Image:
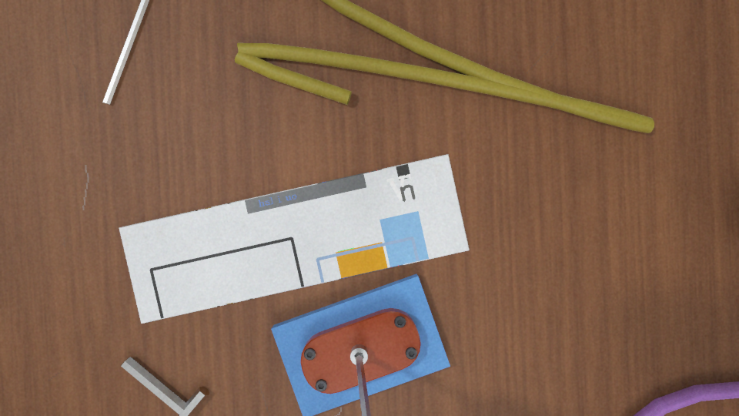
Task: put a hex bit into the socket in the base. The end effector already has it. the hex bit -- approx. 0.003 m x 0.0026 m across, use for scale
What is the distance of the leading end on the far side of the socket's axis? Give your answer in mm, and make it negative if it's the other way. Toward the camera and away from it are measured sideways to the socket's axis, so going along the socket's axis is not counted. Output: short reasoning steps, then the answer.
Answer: Leading end at (359, 358), socket at (359, 356)
Gap along the axis ≈ 1.8 mm
Pushed straight in, it lands at (359, 356)
Its miss has a component of 0.1 px farther from the camera
Scale that way ≈ 2.52 px/mm
Offset = 0.1 / 2.52 = 0.0 mm
=> 0.0
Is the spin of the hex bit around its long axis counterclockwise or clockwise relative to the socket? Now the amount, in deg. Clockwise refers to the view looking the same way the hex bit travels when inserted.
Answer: Can't tell exactly from this view: probably between 33° clockwise and 2° clockwise. I'd look again from closer, or from another side.
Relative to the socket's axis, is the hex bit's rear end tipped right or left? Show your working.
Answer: Leading end at (359, 358)
30 mm back along its center line: (364, 402)
If it were straight, that would be at (357, 394)
The difference has a component of 7.9 px right
At about 3.14 px/mm, that's 7.9 / 3.14 = 2.5 mm
Its rear end leans asin(2.5 / 30) = 5° that way, so its leading end points left
=> Right
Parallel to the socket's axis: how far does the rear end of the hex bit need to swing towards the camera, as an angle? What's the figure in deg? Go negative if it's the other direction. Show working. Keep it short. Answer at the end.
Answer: Leading end at (359, 358)
30 mm back along its center line: (364, 402)
If it were straight, that would be at (357, 394)
The difference has a component of 8.2 px farther from the camera
At about 3.12 px/mm, that's 8.2 / 3.12 = 2.6 mm
Its rear end leans asin(2.6 / 30) = 5° that way, so its leading end points closer to the camera
=> 5
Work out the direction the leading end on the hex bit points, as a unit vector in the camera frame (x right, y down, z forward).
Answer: [-0.08, -0.11, 0.99]
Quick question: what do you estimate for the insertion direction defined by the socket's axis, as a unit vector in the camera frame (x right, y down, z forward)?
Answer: [0.00, -0.01, 1.00]
